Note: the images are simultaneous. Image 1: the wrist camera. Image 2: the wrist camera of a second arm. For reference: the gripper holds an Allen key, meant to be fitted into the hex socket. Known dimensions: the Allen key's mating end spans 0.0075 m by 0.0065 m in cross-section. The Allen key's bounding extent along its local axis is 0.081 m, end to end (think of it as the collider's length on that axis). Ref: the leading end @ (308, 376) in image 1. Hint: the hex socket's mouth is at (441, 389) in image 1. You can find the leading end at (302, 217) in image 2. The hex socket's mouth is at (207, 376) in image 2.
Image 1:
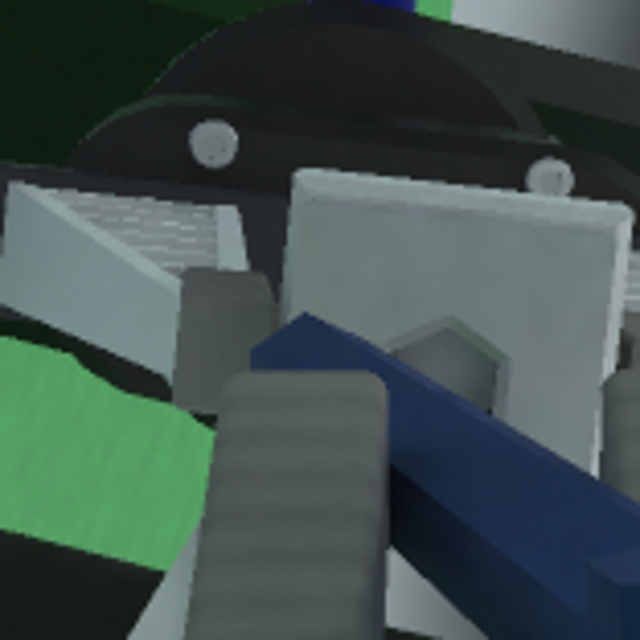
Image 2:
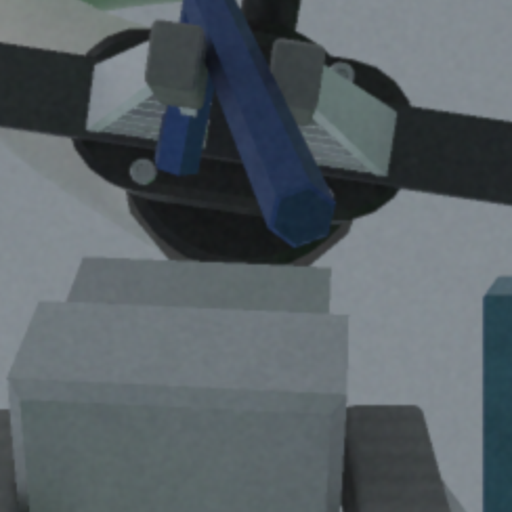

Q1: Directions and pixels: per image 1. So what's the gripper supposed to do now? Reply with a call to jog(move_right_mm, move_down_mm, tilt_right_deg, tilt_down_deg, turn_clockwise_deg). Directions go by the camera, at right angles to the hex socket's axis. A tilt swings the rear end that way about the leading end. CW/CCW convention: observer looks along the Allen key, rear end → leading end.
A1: jog(7.0, 4.0, -13, -1, 11)
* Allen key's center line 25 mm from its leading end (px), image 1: (391, 439)
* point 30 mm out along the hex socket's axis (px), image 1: (432, 450)
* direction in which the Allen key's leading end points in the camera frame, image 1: [-0.28, -0.09, 0.96]
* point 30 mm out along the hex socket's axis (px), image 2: (233, 233)
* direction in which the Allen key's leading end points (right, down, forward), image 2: [0.16, 0.54, -0.82]
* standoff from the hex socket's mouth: 28.1 mm
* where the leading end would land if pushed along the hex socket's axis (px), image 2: (291, 349)
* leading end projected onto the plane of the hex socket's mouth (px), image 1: (336, 330)
